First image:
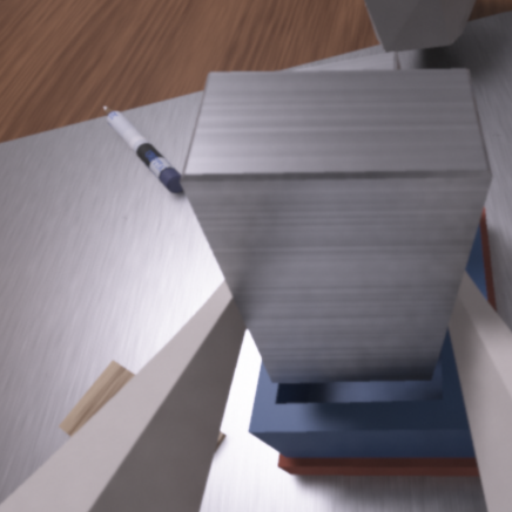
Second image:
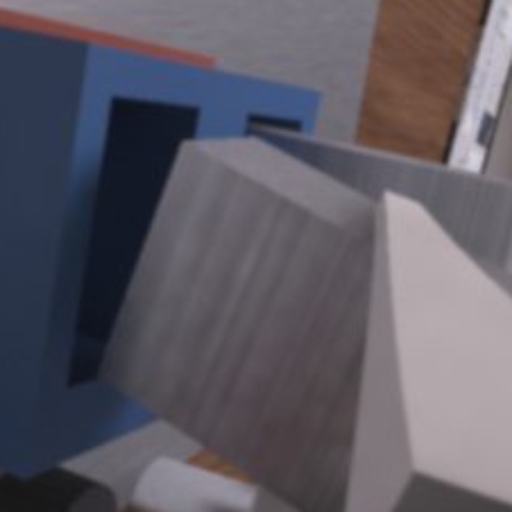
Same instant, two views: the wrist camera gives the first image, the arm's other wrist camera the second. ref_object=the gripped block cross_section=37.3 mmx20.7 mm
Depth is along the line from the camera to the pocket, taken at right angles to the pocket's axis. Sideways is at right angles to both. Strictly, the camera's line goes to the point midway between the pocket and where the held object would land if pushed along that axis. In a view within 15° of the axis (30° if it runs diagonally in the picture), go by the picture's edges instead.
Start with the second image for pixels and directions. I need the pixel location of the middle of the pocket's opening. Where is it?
(136, 242)

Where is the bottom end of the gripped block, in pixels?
(173, 252)

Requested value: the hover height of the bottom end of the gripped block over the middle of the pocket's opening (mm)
7 mm

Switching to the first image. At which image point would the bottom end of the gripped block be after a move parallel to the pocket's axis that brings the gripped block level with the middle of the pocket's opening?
(358, 352)

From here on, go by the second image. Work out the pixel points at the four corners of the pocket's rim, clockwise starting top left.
(111, 95), (200, 107), (155, 359), (65, 389)

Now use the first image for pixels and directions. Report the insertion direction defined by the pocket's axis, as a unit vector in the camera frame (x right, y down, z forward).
[0.24, 0.58, 0.78]

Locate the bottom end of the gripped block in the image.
(351, 341)

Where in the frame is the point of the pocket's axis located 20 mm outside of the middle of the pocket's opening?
(336, 316)

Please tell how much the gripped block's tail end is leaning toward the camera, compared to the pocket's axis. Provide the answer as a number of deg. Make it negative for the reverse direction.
8

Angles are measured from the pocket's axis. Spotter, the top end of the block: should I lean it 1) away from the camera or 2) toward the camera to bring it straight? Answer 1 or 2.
1

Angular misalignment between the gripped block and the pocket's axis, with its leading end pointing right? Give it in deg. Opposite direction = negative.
-11

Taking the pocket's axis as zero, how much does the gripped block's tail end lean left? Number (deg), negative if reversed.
-11

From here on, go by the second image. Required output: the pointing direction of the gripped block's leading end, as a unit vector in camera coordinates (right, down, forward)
[-0.81, -0.50, 0.32]

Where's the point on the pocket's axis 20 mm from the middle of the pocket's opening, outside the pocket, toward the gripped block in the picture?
(253, 276)

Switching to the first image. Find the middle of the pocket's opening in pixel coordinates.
(358, 352)

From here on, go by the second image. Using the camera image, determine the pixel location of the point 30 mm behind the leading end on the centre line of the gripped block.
(342, 354)

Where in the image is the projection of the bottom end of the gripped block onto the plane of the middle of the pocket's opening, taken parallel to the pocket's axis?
(136, 242)

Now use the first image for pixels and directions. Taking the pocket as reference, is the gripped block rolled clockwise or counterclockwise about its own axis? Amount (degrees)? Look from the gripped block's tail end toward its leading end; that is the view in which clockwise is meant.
counterclockwise, 4°

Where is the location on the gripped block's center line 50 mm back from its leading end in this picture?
(344, 217)
